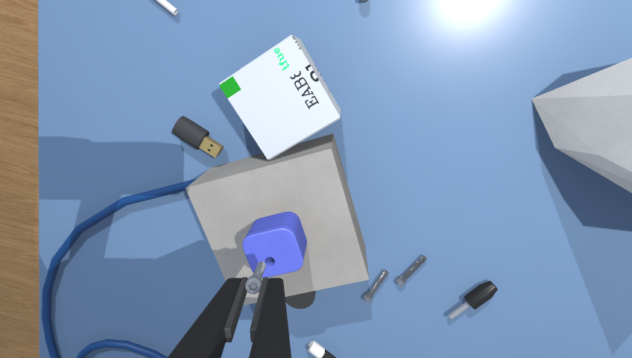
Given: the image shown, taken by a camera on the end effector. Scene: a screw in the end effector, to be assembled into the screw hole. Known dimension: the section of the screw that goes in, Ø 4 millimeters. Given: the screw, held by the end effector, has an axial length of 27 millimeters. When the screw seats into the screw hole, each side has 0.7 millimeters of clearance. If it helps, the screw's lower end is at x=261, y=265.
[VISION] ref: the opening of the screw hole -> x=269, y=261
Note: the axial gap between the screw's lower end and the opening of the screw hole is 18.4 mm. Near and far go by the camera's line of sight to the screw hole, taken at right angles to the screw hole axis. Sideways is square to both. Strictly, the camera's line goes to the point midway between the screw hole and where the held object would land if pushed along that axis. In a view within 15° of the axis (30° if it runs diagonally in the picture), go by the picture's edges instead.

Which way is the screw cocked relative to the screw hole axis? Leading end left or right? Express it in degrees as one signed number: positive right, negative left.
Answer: 0
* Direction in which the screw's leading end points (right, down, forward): [-0.04, -0.05, 1.00]

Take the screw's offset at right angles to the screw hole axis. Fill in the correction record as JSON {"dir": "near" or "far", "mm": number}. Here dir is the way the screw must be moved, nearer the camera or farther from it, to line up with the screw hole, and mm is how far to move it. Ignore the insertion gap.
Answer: {"dir": "far", "mm": 9.0}

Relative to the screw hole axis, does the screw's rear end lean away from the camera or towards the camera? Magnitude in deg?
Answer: Towards, 17°

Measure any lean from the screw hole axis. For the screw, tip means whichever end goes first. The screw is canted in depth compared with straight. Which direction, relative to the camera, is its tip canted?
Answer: Away from the camera
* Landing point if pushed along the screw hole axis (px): x=269, y=245
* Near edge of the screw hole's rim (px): x=271, y=257
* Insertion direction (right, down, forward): [0.07, -0.32, 0.94]
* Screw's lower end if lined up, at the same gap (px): x=261, y=283
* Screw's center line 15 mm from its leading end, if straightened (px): x=253, y=285
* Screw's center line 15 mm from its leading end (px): x=257, y=276
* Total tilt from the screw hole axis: 17°
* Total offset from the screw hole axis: 9.4 mm
